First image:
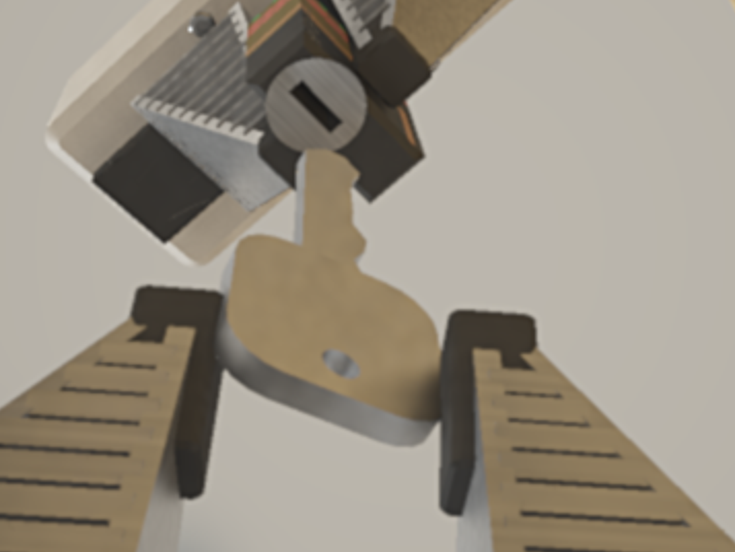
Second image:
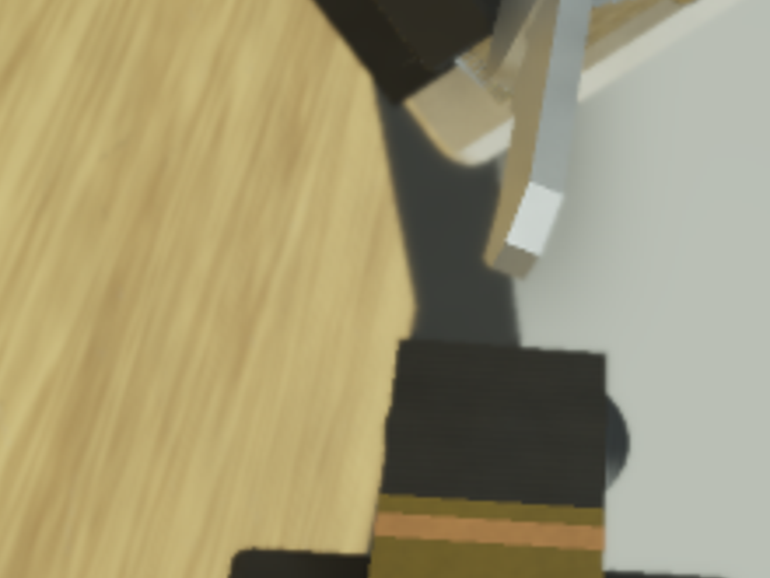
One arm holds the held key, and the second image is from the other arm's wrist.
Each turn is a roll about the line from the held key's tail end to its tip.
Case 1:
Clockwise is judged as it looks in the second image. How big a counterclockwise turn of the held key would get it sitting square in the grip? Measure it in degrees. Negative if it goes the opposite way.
-23.1

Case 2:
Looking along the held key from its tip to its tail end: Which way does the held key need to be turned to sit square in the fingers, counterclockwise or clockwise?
clockwise
